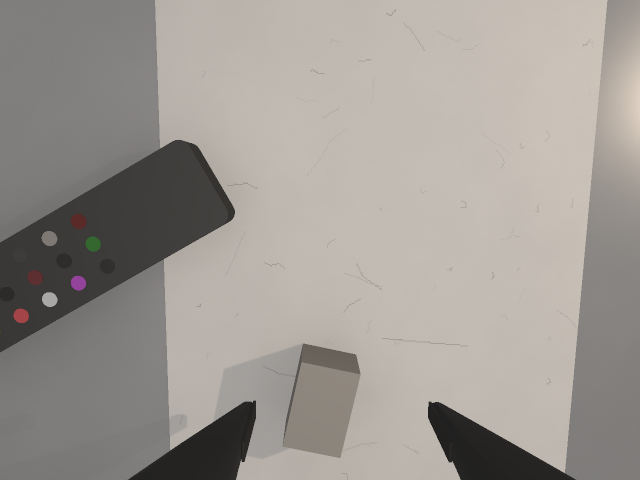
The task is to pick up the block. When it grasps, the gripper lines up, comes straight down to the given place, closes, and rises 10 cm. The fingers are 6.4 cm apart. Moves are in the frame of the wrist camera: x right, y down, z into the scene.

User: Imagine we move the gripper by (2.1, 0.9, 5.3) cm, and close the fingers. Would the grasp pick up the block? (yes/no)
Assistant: no

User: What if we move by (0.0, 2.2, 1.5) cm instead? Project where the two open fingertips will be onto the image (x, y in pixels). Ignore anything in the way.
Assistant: (261, 448) and (419, 449)

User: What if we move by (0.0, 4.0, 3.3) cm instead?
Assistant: (266, 470) and (410, 471)

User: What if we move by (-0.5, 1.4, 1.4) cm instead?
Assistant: (248, 429) and (406, 430)

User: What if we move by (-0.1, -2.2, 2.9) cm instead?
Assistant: (263, 332) and (409, 332)
